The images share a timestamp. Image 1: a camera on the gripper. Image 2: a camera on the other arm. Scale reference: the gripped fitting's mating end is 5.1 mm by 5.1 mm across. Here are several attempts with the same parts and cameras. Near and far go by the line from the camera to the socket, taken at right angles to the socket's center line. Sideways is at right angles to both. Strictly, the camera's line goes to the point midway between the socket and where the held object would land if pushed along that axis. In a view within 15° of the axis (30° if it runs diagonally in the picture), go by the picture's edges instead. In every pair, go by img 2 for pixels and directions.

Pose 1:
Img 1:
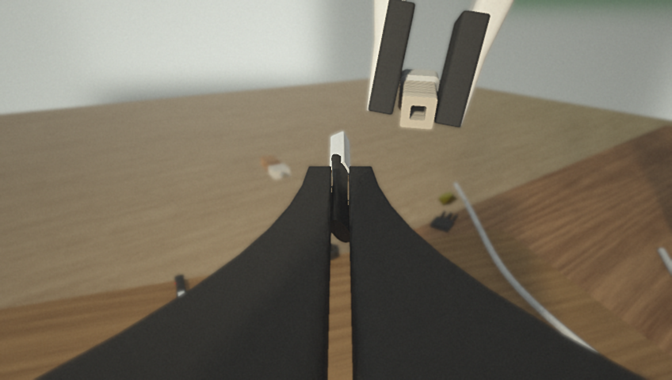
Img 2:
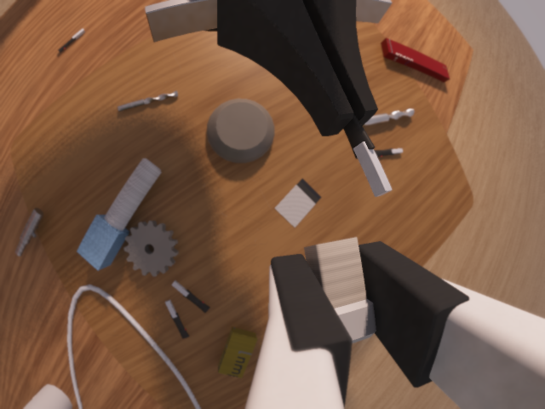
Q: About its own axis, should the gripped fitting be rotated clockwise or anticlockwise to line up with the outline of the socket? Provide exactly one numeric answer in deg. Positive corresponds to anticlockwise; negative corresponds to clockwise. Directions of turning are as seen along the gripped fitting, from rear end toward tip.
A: -26
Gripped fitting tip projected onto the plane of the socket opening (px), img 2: (391,230)

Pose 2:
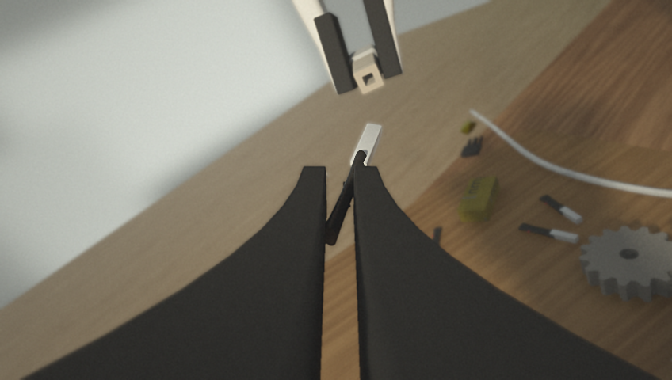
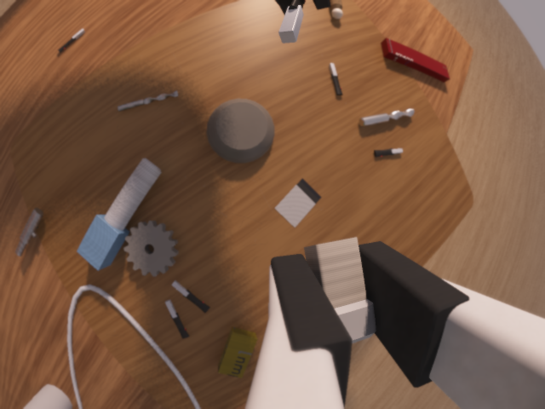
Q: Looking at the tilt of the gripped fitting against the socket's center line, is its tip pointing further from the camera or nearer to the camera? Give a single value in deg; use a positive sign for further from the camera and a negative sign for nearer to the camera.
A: -9
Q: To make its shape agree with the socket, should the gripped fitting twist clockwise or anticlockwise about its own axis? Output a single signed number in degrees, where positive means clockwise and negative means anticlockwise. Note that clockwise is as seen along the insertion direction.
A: -26
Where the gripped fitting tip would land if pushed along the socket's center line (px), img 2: (337,240)

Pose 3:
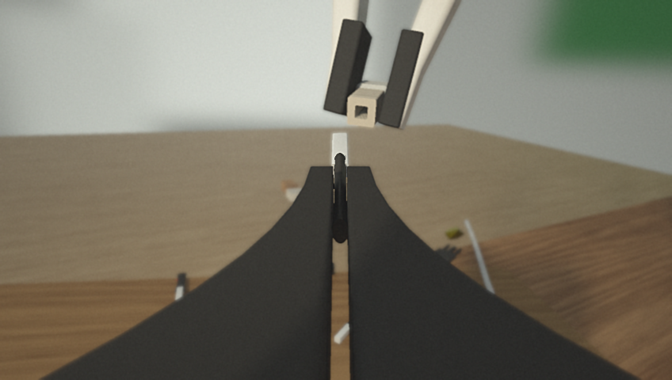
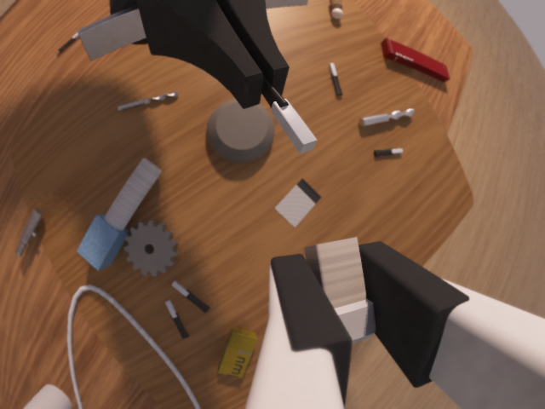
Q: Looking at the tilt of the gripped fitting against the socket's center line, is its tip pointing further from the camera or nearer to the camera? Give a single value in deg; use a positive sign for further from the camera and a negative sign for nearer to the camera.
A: -3
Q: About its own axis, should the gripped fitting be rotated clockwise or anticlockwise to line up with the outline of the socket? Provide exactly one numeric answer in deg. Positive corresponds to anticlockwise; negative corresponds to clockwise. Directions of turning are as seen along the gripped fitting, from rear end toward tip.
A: -1
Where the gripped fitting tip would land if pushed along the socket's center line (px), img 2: (327,242)

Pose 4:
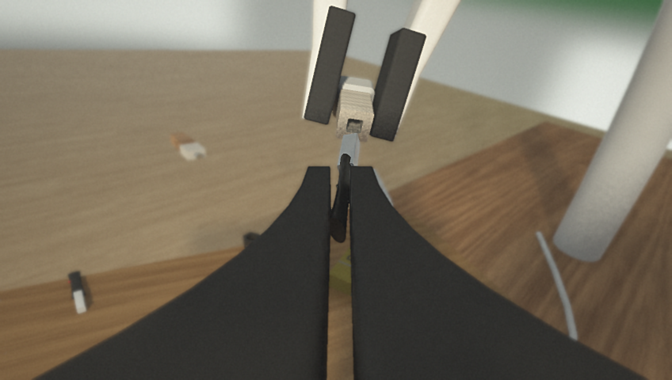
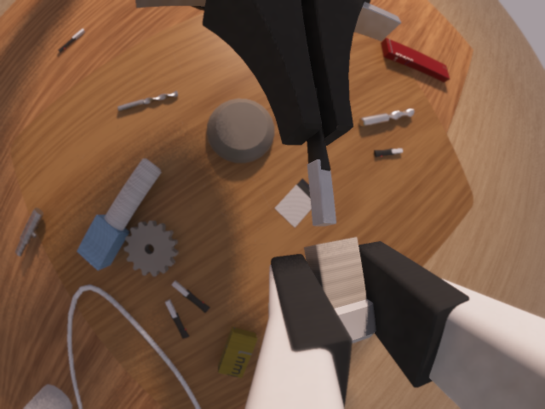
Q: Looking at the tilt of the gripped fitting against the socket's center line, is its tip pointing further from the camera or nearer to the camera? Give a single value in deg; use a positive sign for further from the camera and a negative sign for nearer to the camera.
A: -3
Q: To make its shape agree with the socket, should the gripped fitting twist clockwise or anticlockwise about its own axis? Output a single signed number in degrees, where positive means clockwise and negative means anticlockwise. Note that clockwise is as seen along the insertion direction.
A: 23
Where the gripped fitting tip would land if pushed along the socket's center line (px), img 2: (327,242)

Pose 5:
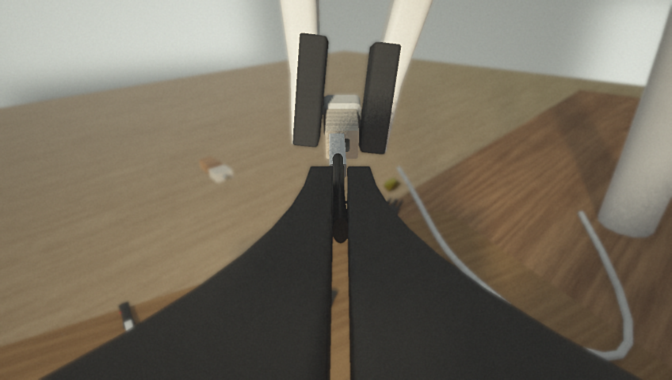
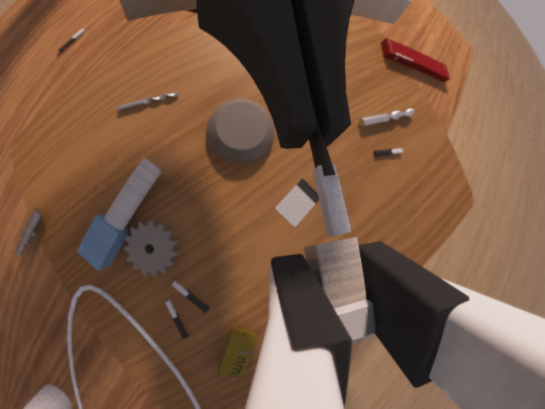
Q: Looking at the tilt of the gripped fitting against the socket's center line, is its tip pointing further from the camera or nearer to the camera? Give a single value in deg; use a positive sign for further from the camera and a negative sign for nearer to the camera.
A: 1
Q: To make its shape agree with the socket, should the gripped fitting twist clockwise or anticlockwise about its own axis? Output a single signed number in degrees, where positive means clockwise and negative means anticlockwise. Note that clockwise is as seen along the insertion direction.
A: 0
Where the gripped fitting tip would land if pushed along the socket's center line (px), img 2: (340,240)

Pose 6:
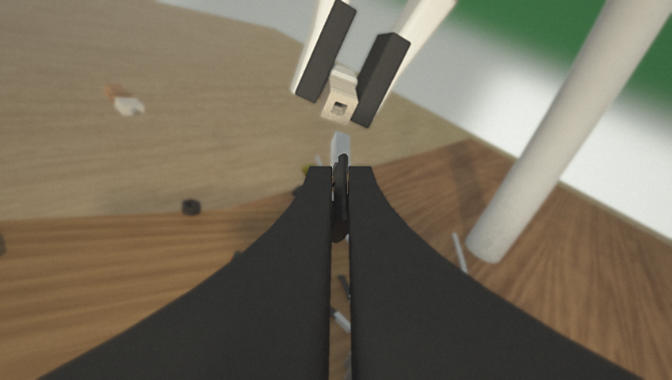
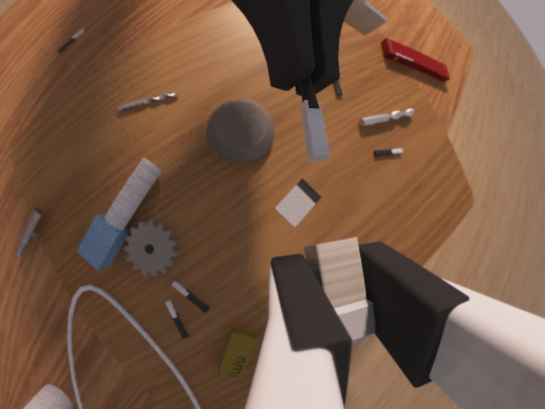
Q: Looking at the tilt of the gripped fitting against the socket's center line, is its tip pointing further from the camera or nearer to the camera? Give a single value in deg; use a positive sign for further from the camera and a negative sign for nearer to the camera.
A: -1
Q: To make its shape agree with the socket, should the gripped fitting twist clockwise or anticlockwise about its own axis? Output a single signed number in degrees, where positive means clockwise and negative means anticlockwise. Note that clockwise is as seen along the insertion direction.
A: 2
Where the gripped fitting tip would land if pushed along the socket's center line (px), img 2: (335,241)
